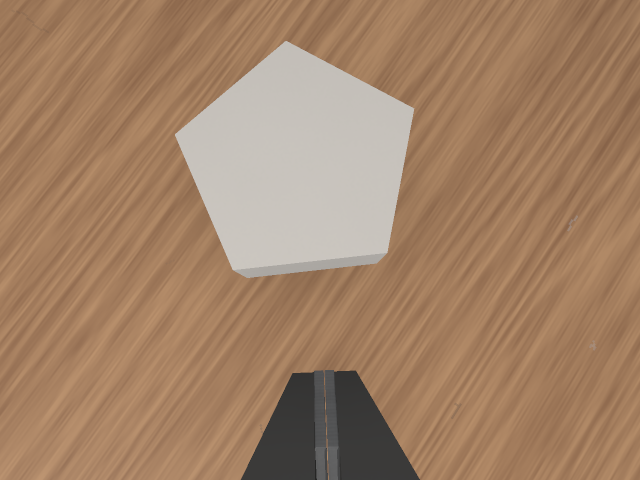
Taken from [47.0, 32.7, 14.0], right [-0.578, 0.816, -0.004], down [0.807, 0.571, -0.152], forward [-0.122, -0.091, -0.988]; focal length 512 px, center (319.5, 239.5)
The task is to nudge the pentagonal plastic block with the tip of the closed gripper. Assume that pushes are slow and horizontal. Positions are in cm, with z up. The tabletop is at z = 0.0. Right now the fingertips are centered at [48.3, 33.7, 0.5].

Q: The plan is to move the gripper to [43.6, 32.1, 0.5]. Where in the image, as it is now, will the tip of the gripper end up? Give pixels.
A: [374, 202]

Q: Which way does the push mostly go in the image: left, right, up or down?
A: up

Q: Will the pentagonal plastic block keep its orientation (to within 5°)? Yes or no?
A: No

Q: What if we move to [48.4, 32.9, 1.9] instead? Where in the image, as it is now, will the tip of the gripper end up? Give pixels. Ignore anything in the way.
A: [293, 374]
